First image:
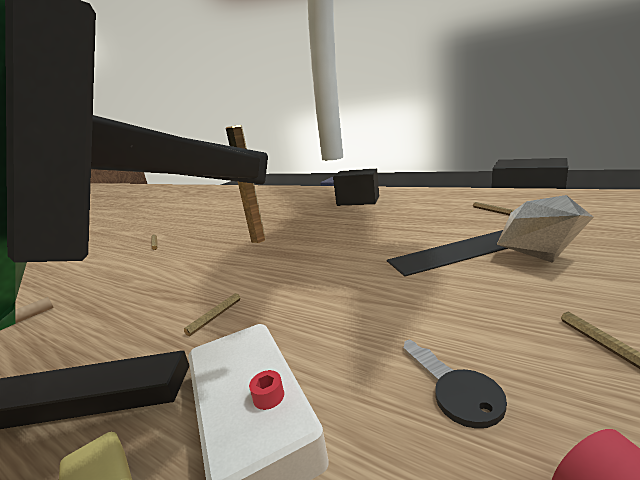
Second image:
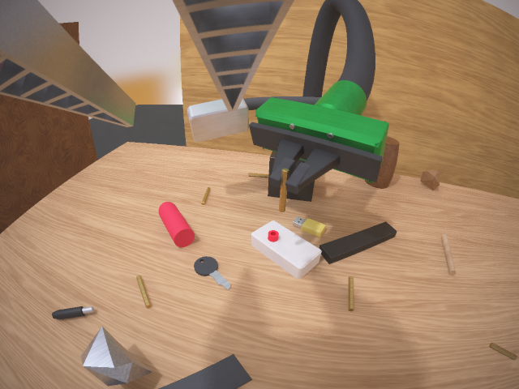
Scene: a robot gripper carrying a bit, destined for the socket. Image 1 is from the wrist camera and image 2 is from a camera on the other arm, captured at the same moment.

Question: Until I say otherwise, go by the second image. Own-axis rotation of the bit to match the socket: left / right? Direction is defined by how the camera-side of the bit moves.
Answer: left
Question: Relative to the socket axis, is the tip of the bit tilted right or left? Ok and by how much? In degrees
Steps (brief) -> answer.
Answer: Tip at (281, 210)
30 mm back along its center line: (284, 177)
If it were straight, that would be at (284, 177)
The difference has a component of 0.0 px right
At about 1.38 px/mm, that's 0.0 / 1.38 = 0.0 mm
Its rear end leans asin(0.0 / 30) = 0° that way
Answer: 0°
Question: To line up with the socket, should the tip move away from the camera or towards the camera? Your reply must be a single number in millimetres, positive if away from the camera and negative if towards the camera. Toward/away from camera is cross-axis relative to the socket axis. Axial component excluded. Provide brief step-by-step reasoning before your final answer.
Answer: The second image: tip at (281, 210), socket at (273, 233)
The first image: tip at (258, 240), socket at (265, 381)
Let g be the gap along the axis, d the offset away from the second image's camera, and s the offset to the right in the second image
s ≈ 5.7 mm
In the second image it looks 18.3 mm out along the axis: 0.75 g + 0.66 d - 0.01 s = 18.3
In the first image it looks 42.2 mm out along the axis: 0.75 g - 0.48 d + 0.46 s = 42.2
Solving: g = 40.9 mm, d = -18.6 mm
Answer: +18.6
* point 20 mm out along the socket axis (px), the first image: (252, 330)
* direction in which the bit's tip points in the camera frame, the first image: [0.13, 0.92, 0.36]
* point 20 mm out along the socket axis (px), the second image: (274, 216)
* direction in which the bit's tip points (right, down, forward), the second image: [-0.03, 0.85, 0.52]
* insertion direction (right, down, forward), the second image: [-0.03, 0.85, 0.53]
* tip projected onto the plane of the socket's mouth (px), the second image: (278, 247)
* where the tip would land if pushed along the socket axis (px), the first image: (280, 341)
